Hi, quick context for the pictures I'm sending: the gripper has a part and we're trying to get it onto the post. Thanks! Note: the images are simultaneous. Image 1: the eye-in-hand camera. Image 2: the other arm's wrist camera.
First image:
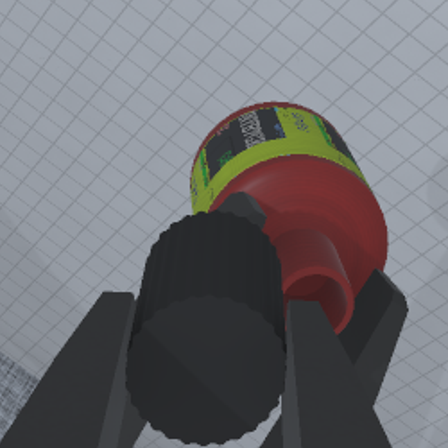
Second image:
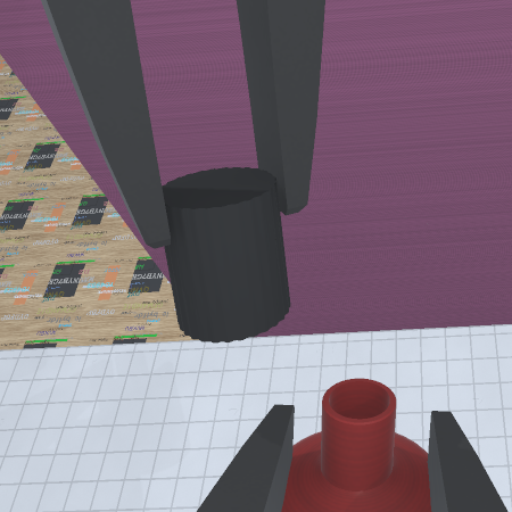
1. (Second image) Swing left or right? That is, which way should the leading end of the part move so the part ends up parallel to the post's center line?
left
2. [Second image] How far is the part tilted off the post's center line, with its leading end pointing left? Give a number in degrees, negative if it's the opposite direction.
-6
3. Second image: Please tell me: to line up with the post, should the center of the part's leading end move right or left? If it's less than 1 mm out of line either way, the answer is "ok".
right
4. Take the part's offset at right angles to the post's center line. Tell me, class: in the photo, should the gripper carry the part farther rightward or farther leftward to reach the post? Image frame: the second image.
It should carry it farther rightward.
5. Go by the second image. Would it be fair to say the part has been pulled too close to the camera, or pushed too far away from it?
pushed
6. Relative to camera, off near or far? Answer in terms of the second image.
Far
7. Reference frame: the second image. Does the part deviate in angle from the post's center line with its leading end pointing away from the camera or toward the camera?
away
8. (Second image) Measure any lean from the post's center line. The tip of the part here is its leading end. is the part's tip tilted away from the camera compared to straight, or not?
yes
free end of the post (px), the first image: (313, 306)
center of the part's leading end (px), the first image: (213, 274)
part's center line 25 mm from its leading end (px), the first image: (206, 368)
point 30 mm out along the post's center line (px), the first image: (348, 413)
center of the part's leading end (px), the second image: (235, 311)
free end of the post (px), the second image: (359, 399)
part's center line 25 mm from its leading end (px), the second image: (217, 189)
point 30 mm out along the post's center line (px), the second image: (365, 258)
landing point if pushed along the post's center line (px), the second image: (237, 386)
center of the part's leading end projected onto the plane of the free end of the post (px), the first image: (205, 226)
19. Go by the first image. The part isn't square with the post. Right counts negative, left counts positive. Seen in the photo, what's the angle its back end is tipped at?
6°
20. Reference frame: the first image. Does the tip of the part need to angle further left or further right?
Further left
